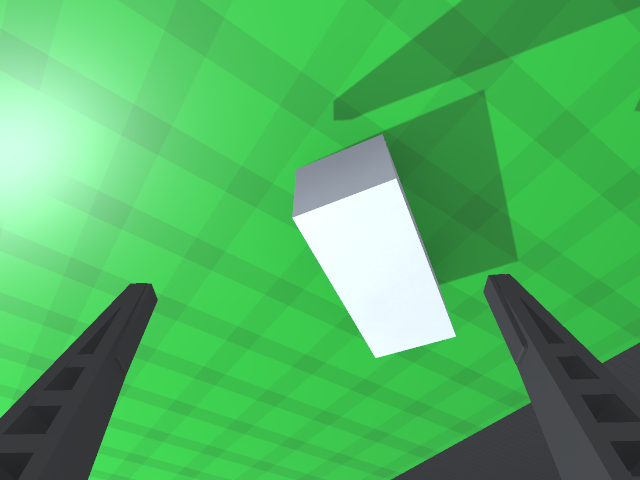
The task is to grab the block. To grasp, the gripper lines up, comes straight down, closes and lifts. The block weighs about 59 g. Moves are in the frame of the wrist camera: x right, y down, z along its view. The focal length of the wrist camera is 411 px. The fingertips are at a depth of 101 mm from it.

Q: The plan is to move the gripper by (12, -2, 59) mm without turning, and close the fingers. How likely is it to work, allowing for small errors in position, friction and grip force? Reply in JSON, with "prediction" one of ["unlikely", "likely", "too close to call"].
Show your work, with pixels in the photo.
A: Open fingertips: (247, 267) and (455, 262)
Their height above the table: 6 mm
Way in: clear.
The fingers overlap it by 23 mm from their tips.
Width at the pads: 32 mm
Once gripped, the pads press on it about 10° from head-on.
Weight: about 59 g
Center of mass: (378, 255), 13 mm horizontally from the middle of where it's gripped
The pads can hold that.
Answer: {"prediction": "likely"}

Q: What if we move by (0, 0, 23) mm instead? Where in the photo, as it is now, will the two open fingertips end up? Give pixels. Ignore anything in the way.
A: (185, 281) and (454, 275)

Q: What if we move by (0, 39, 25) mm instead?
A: (187, 407) and (452, 401)

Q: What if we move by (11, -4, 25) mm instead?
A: (224, 268) and (488, 261)

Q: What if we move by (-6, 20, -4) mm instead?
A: (124, 376) and (466, 368)

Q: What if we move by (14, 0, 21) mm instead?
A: (230, 282) and (503, 275)

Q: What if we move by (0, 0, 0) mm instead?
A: (155, 292) and (485, 284)

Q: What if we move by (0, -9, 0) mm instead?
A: (155, 253) and (485, 245)
